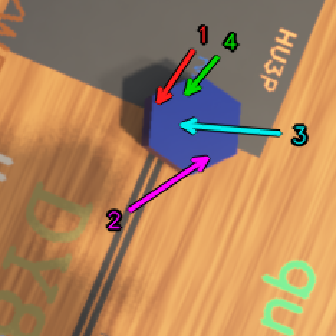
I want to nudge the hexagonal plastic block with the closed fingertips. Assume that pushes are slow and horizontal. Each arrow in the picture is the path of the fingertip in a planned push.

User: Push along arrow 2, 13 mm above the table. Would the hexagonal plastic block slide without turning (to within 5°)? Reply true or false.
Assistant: false
